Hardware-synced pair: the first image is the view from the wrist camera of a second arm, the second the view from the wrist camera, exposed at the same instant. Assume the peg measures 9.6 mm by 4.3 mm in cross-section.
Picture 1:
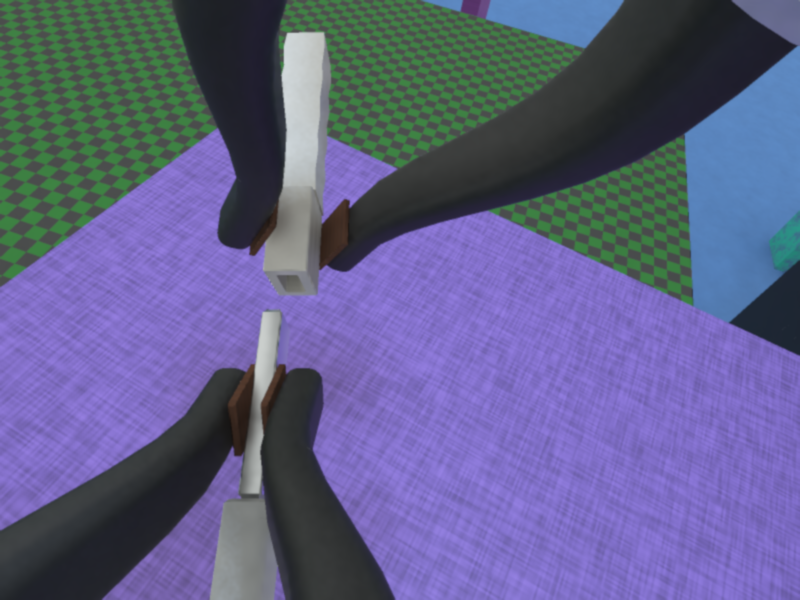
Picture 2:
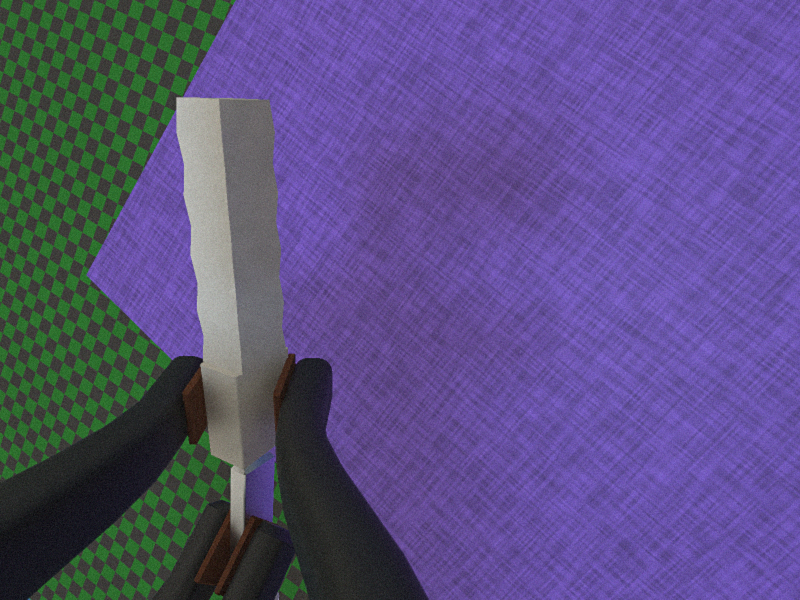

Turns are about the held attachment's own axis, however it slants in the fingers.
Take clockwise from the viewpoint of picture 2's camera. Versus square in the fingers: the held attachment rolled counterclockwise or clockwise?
Clockwise

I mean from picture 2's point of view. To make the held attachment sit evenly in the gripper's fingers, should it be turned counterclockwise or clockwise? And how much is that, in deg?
Counterclockwise, 30.8 deg

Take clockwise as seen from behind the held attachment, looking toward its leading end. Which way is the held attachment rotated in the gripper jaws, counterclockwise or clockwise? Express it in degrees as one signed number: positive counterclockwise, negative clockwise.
-30.8

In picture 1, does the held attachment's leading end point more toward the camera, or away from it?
Toward
